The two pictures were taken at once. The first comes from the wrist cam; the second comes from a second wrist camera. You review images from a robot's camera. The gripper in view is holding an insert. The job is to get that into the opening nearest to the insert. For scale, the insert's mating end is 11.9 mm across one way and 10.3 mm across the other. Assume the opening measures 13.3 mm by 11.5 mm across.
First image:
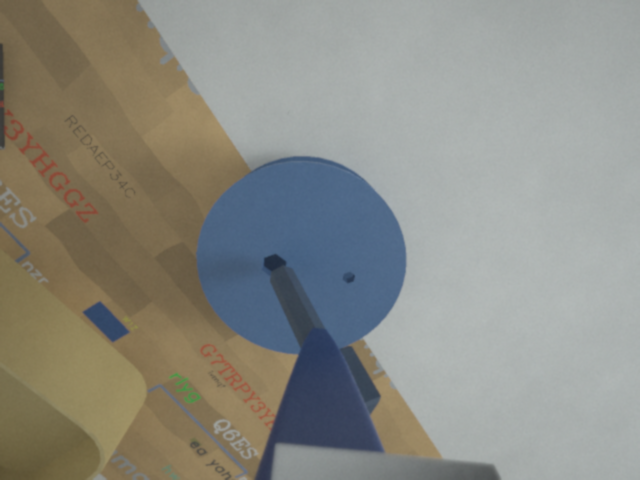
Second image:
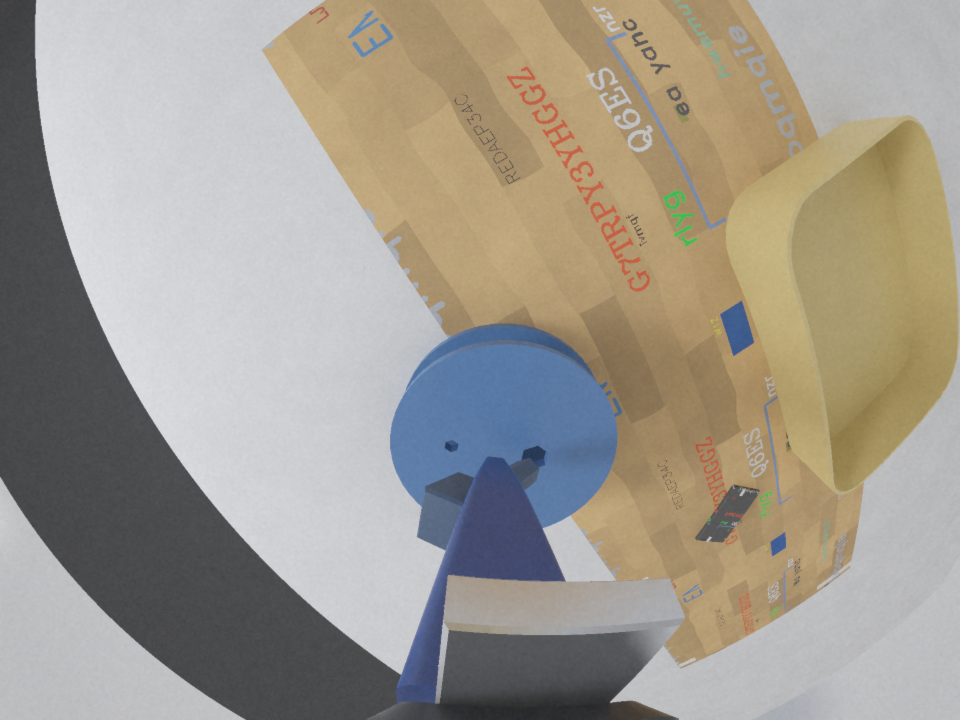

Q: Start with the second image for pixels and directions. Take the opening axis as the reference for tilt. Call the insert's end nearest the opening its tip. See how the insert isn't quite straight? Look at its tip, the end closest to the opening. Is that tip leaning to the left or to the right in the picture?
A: Right
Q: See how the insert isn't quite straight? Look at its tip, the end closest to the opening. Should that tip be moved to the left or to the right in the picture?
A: Left
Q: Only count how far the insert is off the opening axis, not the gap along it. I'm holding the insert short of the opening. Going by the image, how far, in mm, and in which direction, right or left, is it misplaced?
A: 4 mm, left
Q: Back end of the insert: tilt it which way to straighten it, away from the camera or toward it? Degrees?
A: Away from the camera, 27°
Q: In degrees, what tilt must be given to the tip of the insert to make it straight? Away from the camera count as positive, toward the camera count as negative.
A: -27°
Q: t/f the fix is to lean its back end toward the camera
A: false
